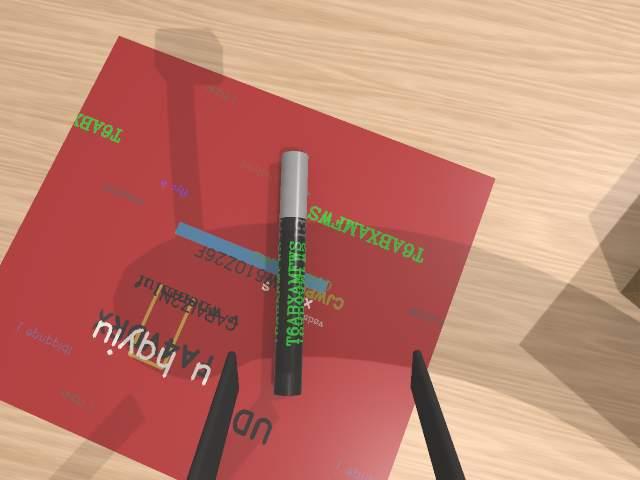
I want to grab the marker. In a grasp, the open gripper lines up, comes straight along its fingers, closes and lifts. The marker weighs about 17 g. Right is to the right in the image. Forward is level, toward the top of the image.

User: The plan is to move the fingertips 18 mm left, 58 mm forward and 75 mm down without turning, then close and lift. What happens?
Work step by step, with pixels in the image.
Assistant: Open fingertips: (234, 252) and (353, 251)
Their height above the table: 9 mm
Way in: clear.
The fingers overlap it by 13 mm from their tips.
Width at the pads: 15 mm
Once gripped, the pads press on it head-on.
Weight: about 17 g
Center of mass: (291, 269)
The pads can hold that.
Answer: It's held firmly, and lifts cleanly.

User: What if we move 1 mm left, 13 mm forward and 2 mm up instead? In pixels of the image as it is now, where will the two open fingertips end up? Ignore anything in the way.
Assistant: (234, 338) and (407, 337)

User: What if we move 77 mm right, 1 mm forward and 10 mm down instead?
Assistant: (424, 365) and (590, 364)

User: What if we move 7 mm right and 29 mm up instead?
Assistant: (241, 380) and (446, 379)

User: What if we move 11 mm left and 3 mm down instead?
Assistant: (213, 369) and (384, 367)
